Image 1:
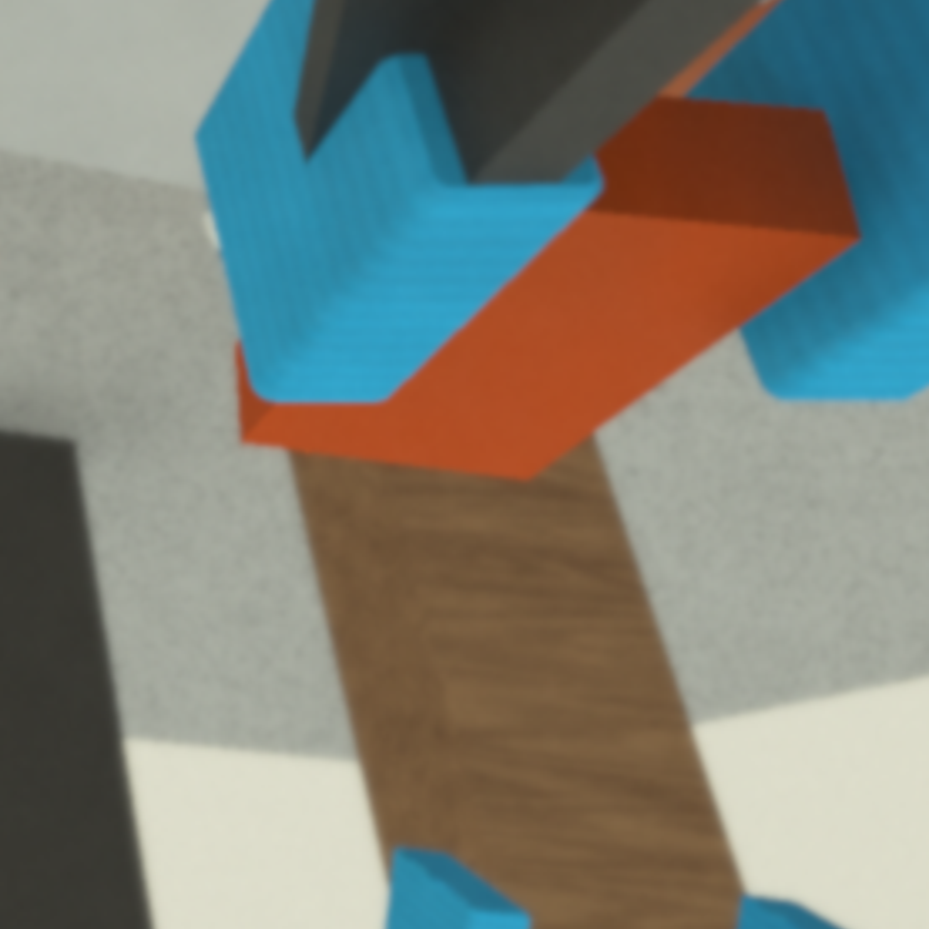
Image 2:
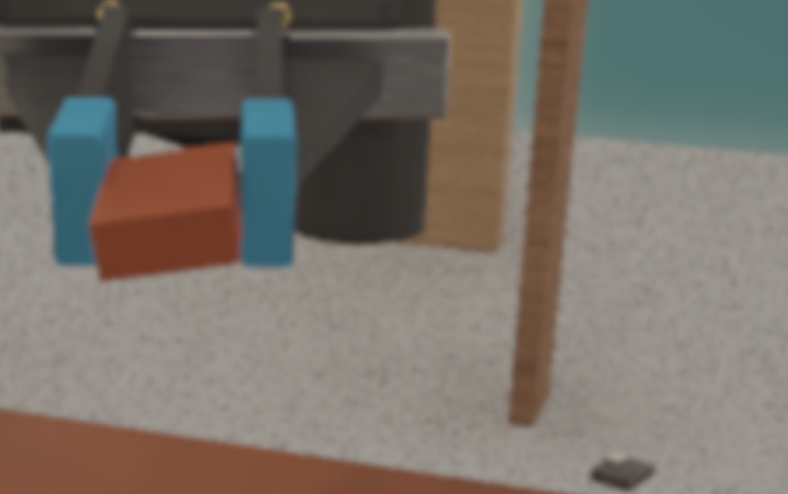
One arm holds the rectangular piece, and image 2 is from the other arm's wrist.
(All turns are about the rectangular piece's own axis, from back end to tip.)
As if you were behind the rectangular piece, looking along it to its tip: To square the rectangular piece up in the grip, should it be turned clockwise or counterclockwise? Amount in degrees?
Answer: counterclockwise, 8°
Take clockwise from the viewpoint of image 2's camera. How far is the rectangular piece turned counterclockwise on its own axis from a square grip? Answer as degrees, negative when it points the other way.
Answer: 8
